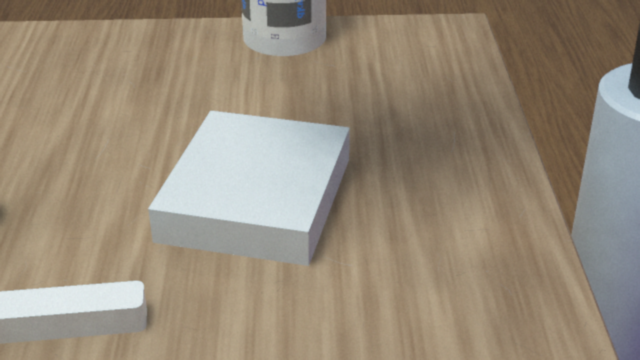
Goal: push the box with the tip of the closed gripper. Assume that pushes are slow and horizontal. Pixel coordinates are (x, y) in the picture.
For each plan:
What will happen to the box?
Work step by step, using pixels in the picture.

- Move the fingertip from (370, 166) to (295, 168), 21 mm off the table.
Center of mass: (255, 182)
Looking along the push, its line passes 1 mm right of the center of mass.
That leaves almost no lever to turn it.
Answer: It slides along with almost no turn.
